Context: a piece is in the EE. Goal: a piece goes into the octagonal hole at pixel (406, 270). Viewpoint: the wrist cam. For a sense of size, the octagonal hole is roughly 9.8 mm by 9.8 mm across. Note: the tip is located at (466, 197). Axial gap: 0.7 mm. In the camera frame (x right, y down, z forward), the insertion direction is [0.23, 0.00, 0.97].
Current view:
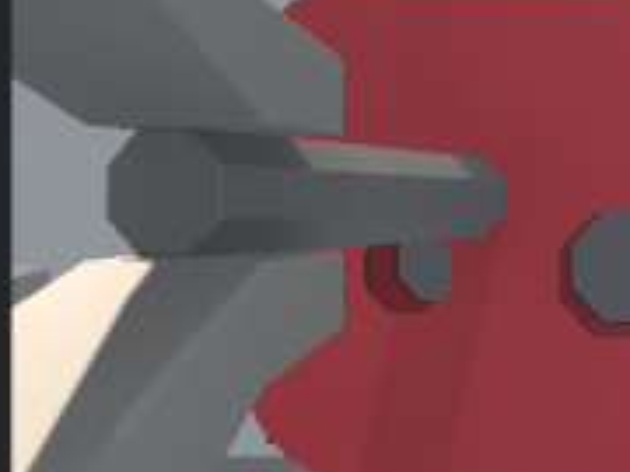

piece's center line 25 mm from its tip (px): (398, 196)
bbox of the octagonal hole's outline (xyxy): [364, 226, 449, 313]
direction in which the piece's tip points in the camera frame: [0.36, 0.01, 0.93]
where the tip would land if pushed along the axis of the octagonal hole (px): (467, 197)

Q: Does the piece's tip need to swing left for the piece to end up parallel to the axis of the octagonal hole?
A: yes

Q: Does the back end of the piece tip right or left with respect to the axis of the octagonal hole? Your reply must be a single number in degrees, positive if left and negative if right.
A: 7

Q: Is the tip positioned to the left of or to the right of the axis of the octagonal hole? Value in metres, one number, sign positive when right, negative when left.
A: 0.0069

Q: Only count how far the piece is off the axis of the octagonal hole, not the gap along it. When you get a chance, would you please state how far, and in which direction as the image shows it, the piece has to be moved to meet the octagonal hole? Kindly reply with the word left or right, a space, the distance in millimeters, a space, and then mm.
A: left 6.9 mm

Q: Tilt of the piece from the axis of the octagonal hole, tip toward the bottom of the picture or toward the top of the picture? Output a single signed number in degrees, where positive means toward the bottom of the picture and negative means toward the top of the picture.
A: 0

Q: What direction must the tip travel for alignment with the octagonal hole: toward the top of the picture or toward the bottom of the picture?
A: down

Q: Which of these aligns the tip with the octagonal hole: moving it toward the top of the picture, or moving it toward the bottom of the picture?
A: down
